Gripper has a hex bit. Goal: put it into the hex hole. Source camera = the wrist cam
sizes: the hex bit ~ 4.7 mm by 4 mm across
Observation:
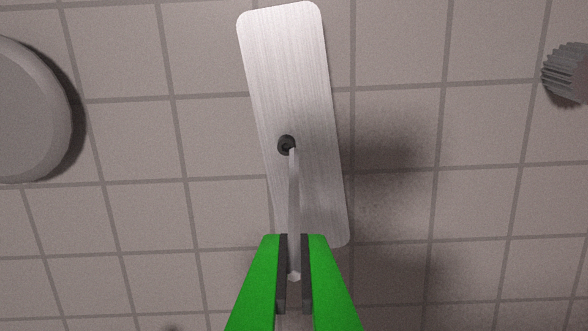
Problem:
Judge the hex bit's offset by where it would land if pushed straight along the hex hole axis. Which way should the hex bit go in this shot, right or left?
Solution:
It should go left.
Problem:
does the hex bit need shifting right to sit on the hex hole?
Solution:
no
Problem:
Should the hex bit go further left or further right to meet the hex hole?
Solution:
left
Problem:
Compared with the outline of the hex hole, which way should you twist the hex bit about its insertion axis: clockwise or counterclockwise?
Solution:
Twist it counterclockwise.
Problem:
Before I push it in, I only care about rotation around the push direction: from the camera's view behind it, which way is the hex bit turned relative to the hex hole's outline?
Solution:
Clockwise
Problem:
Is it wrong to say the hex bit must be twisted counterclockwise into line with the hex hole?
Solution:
No
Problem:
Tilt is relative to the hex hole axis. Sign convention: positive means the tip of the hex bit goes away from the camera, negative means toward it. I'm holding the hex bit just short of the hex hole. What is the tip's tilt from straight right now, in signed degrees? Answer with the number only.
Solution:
-7.7
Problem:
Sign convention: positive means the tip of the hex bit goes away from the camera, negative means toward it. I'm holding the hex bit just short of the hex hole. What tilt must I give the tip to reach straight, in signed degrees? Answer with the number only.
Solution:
7.7
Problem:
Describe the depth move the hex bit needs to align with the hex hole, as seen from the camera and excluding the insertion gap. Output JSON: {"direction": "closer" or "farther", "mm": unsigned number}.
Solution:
{"direction": "farther", "mm": 0.7}
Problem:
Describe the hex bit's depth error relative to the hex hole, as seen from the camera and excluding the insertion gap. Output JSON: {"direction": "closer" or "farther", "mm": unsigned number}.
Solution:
{"direction": "closer", "mm": 0.7}
